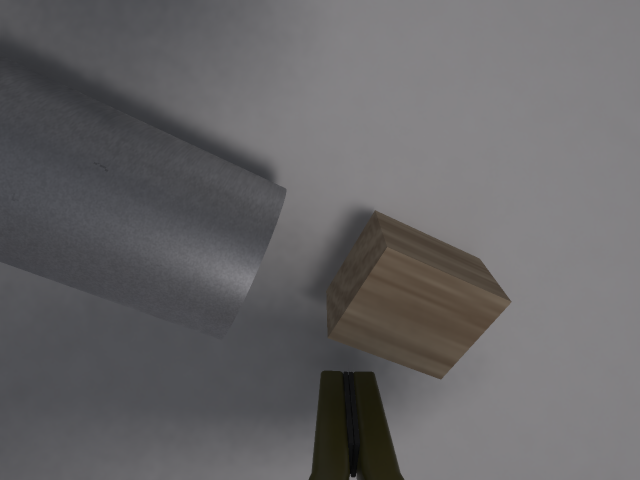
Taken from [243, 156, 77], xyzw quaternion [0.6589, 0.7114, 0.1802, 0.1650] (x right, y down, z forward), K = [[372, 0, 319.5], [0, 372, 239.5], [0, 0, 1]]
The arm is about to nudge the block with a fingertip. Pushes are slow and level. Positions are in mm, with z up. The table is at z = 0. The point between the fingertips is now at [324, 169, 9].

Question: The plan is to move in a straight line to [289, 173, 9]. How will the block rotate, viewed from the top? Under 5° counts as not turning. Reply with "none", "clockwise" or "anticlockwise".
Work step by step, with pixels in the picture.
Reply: The push goes from [346, 387] to [379, 278].
In the picture, it goes mostly up.
The center of mass is at [408, 295].
The push's line passes left of the center of mass.
Pushing up, left of the center of mass, turns it clockwise.
Answer: clockwise

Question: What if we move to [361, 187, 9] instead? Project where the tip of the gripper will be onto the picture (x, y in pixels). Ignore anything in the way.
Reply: [390, 471]
